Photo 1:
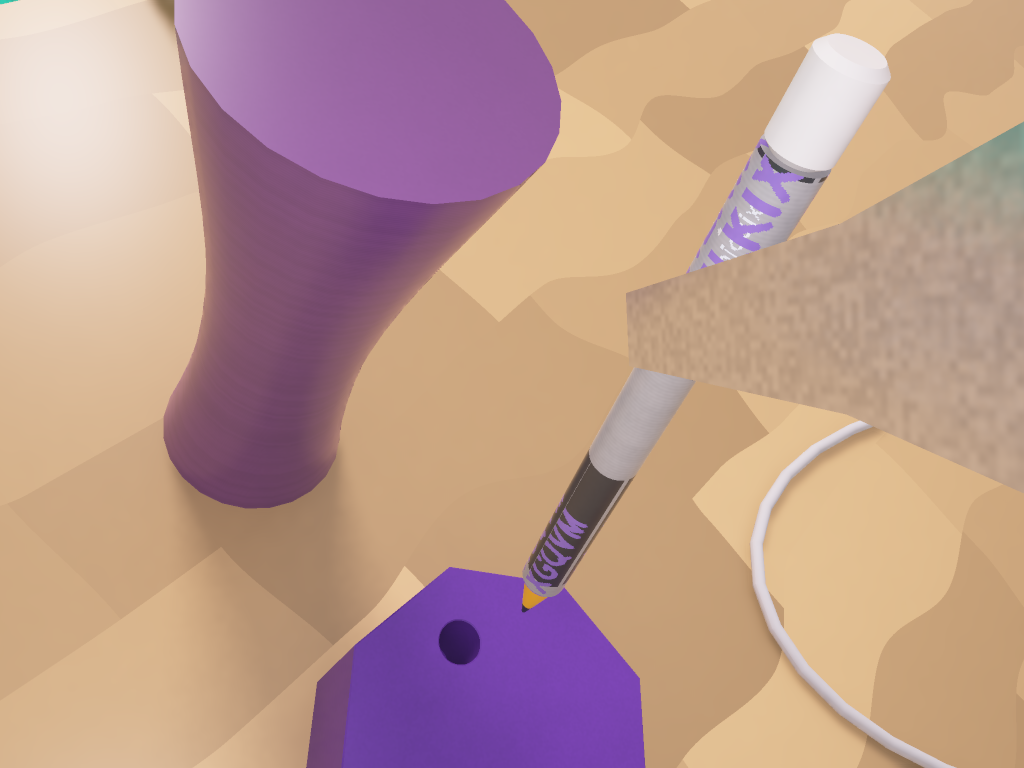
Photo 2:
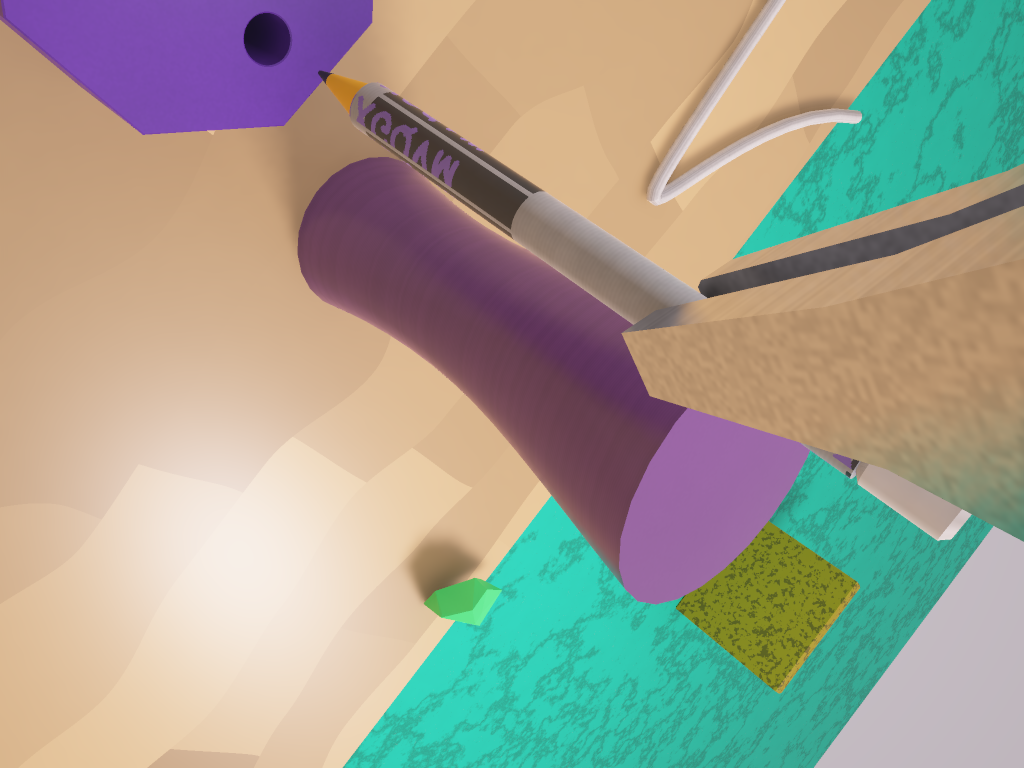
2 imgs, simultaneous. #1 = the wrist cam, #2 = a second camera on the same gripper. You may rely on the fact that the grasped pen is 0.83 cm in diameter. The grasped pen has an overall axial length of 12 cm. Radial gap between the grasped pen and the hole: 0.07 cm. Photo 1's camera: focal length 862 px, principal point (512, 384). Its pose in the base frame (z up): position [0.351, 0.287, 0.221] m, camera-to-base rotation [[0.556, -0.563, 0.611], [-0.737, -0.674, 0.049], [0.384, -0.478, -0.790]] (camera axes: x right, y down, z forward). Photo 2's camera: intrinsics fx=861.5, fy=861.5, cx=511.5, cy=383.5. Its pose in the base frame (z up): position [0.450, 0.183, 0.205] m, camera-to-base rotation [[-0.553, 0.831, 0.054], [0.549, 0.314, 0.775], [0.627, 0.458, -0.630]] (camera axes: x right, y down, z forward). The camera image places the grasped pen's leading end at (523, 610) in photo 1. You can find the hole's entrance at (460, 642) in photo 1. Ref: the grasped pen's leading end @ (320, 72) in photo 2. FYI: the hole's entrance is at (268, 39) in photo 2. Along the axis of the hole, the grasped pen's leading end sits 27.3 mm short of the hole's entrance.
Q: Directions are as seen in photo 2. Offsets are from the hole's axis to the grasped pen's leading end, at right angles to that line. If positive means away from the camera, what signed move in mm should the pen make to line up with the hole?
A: +3.3 mm
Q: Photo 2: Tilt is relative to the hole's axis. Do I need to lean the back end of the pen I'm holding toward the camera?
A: Yes.
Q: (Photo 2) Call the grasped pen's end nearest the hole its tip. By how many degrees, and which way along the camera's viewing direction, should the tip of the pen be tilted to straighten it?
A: 11° away from the camera
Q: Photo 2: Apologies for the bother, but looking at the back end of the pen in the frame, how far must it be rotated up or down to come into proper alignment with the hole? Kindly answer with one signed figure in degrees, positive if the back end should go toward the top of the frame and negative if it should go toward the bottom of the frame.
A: +6°
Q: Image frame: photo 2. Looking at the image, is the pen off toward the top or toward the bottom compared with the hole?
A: It's off toward the bottom of the image.
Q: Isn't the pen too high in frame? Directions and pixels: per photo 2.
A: No
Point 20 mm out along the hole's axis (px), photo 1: (493, 618)
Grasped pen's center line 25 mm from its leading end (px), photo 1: (561, 546)
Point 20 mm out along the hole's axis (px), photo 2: (318, 62)
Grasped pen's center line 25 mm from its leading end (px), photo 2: (412, 135)
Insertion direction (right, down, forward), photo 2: [-0.63, -0.46, 0.63]
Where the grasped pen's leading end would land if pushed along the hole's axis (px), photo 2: (250, 39)
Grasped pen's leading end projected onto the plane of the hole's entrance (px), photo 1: (475, 643)
